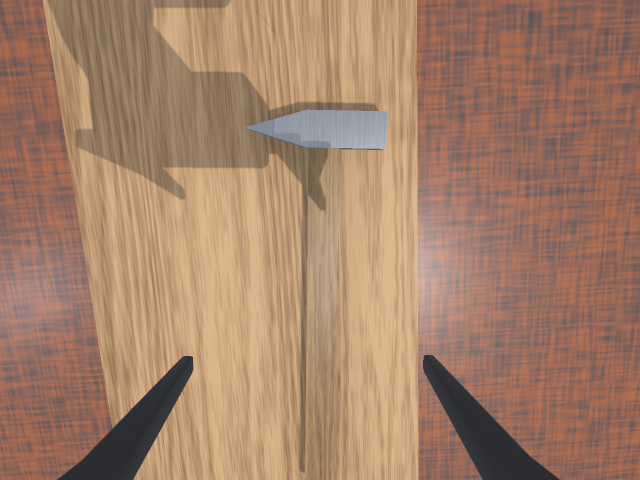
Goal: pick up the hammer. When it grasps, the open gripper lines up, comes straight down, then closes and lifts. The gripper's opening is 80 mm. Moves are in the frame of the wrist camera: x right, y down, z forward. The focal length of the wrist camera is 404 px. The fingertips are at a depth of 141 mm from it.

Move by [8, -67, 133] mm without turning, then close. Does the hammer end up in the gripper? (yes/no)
yes
